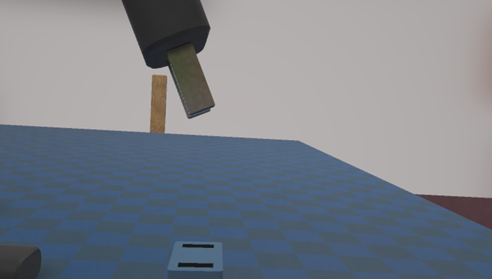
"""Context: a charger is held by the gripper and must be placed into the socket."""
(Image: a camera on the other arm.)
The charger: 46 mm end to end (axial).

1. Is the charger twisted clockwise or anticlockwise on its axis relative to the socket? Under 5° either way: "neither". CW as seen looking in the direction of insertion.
Anticlockwise
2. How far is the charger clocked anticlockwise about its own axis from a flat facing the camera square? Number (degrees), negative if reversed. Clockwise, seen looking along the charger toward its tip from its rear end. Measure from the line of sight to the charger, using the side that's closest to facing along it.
5
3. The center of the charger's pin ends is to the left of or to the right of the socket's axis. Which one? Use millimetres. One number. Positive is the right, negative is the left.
0.5
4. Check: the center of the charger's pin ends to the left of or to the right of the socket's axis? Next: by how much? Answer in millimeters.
0.5 mm right
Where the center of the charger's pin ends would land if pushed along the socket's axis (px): (199, 235)
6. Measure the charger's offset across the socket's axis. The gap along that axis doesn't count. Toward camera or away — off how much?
15.0 mm away from the camera.
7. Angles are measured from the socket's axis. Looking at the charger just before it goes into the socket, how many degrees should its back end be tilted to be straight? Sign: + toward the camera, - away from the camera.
+5°
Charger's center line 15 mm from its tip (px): (179, 55)
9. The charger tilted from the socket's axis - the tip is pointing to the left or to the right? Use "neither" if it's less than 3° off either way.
Right
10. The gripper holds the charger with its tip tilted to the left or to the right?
The tip is tilted to the right.
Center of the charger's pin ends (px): (201, 113)
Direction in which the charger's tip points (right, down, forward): [0.35, 0.93, 0.05]
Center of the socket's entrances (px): (196, 254)
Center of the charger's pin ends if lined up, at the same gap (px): (198, 115)
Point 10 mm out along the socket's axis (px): (197, 210)
